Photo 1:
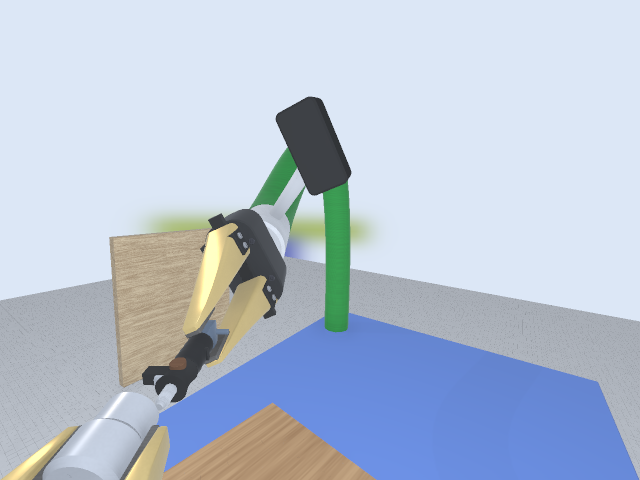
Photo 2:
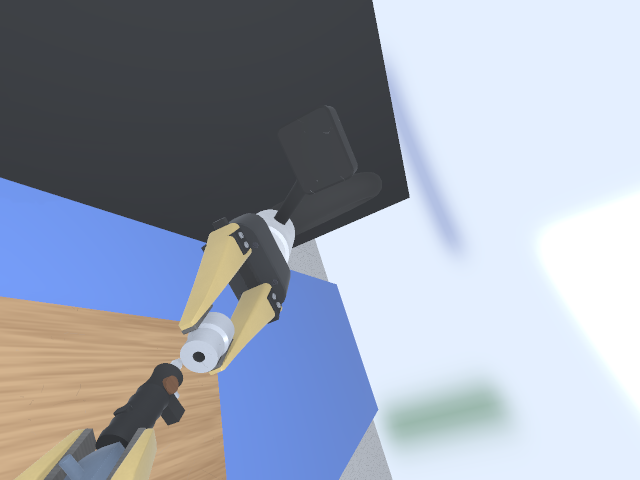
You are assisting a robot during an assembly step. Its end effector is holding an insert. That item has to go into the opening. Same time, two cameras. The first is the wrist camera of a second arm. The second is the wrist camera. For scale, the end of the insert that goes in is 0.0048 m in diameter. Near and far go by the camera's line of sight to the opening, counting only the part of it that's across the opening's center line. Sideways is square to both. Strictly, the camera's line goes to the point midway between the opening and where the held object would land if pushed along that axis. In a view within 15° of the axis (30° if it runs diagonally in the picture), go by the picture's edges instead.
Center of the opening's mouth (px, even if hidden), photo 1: x=132, y=413
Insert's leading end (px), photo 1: x=158, y=407
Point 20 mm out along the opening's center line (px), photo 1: x=162, y=371
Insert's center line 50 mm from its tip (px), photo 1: x=209, y=331
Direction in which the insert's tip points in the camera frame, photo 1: [-0.02, 0.23, -0.97]
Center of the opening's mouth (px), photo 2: x=198, y=357
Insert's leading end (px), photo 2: x=179, y=361
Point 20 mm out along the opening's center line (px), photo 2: x=178, y=390
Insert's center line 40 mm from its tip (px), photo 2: x=113, y=449
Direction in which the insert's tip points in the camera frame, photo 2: [0.06, -0.27, 0.96]
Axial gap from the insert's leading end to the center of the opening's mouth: 6 mm
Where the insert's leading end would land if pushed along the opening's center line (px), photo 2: x=185, y=351
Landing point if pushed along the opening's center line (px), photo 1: x=149, y=422

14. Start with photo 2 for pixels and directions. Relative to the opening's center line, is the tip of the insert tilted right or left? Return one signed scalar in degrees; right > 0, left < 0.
2

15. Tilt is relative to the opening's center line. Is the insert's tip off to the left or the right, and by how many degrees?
The right, 2°

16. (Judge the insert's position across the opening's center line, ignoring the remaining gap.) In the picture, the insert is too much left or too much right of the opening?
Too much left

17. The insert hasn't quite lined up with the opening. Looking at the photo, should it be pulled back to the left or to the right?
It should be pulled back to the right.

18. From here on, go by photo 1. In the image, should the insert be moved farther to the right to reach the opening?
No

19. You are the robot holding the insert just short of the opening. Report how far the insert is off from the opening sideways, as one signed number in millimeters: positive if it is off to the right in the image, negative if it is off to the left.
+6 mm
